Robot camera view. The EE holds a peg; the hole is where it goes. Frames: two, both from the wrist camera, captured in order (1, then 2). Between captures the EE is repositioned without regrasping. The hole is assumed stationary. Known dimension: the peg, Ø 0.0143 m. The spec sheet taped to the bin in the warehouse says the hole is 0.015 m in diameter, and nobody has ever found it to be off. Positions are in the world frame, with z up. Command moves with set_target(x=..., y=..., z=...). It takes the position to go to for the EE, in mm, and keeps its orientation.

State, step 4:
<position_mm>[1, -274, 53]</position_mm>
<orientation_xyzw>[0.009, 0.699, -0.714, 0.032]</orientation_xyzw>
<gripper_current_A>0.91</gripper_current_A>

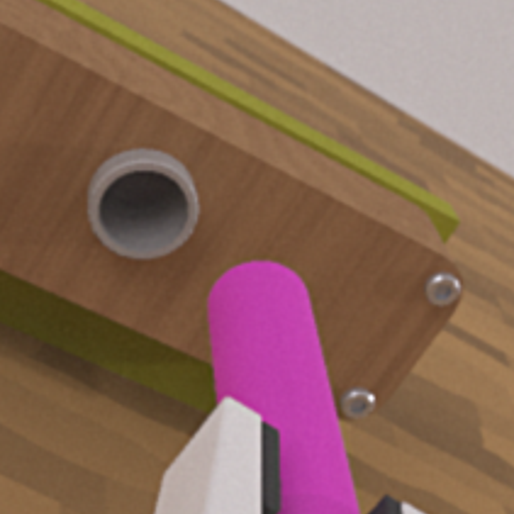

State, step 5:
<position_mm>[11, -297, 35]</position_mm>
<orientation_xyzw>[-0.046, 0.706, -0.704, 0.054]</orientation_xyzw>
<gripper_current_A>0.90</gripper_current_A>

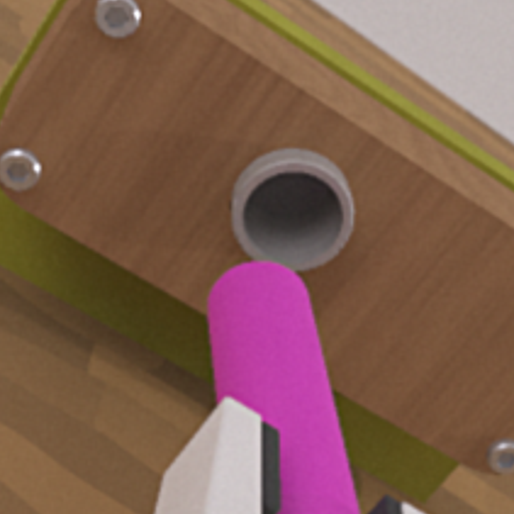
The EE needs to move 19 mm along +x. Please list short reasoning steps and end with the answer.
Now at [11, -297, 35]
Move by [19, 0, 0]
x: 11 + 19 = 30
y: -297 + 0 = -297
z: 35 + 0 = 35
Final answer: set_target(x=30, y=-297, z=35)
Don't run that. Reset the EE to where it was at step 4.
set_target(x=1, y=-274, z=53)
